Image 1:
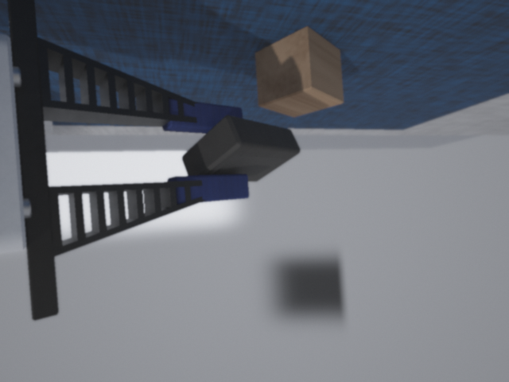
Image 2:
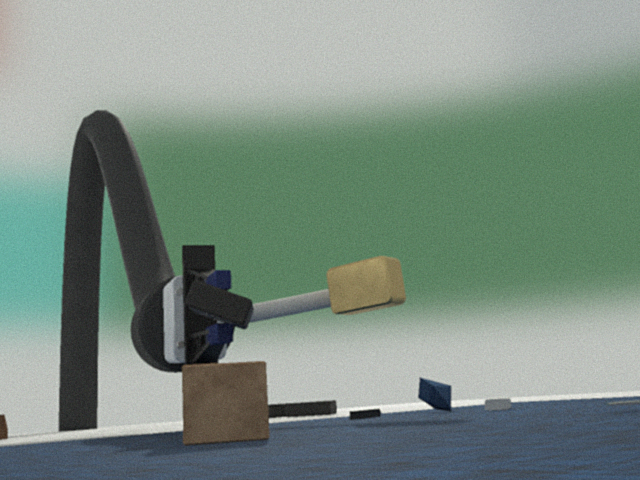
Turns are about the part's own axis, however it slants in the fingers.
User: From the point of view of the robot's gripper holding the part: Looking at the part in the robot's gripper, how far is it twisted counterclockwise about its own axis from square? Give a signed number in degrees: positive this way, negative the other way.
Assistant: 22

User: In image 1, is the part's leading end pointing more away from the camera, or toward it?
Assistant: away

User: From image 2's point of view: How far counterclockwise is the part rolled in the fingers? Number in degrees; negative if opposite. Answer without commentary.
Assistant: -22
